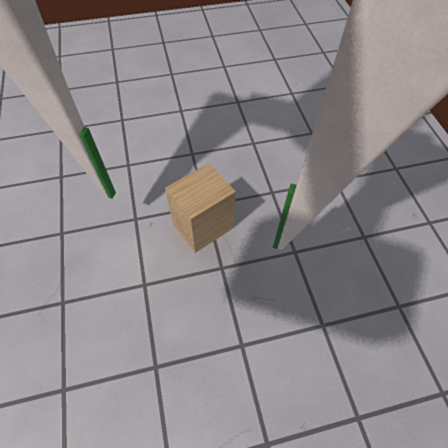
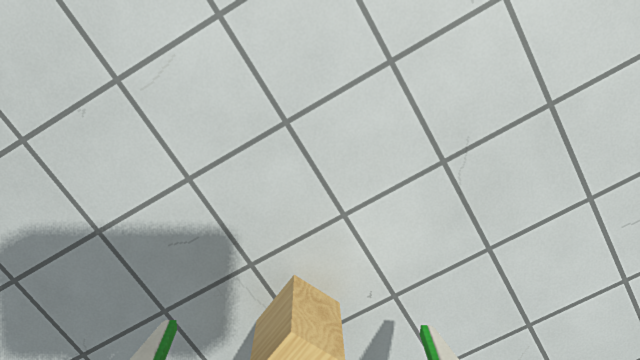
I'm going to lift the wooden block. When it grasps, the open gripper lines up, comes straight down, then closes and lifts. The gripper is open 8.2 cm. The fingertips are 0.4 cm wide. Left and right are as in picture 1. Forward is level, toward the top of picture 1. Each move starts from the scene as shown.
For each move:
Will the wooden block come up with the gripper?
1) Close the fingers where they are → No.
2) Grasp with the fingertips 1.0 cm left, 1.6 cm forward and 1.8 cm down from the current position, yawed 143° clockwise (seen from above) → No.
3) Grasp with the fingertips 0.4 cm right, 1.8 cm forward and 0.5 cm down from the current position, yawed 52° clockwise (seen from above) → Yes.
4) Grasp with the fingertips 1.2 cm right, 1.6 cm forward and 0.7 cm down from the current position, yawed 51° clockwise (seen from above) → Yes.
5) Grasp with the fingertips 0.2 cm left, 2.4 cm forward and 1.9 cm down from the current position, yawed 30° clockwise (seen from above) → Yes.
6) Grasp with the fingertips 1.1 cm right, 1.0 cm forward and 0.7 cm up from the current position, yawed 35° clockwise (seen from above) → Yes.
